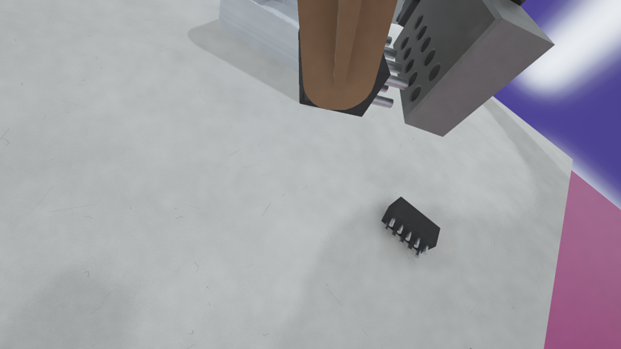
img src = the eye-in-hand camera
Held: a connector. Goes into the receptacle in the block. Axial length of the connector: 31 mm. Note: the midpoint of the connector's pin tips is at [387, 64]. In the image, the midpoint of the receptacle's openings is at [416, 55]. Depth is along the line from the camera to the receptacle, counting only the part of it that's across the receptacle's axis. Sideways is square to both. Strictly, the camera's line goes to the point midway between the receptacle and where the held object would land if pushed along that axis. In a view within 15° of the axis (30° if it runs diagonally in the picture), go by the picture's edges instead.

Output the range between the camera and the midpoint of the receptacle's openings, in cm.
9.8 cm

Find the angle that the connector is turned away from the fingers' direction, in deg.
71.9

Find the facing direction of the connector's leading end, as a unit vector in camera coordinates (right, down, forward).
[0.95, 0.13, 0.27]

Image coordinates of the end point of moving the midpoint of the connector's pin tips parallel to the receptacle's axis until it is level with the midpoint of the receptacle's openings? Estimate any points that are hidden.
[404, 71]

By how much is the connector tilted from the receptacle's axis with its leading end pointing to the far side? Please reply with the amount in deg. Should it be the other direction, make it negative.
8.1

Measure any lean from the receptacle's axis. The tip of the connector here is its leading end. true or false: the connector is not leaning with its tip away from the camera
false

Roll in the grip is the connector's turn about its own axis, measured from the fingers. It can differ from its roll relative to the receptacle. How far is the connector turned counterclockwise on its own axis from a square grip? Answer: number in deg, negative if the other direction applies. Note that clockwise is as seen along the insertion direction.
0.0

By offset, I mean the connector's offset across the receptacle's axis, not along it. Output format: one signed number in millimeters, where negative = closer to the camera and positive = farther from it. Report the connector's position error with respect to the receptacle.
2.8

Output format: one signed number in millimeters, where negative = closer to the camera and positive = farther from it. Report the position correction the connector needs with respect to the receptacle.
-2.8

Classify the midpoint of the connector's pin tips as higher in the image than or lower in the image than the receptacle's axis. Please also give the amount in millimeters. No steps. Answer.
6.0 mm lower

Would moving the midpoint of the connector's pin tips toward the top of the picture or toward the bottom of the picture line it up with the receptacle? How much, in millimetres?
6.0 mm up

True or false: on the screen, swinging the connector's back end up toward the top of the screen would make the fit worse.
False

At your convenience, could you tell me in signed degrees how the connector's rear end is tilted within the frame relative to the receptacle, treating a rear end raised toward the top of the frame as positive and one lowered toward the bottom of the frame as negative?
-4.2°

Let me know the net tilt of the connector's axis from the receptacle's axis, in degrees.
9.2
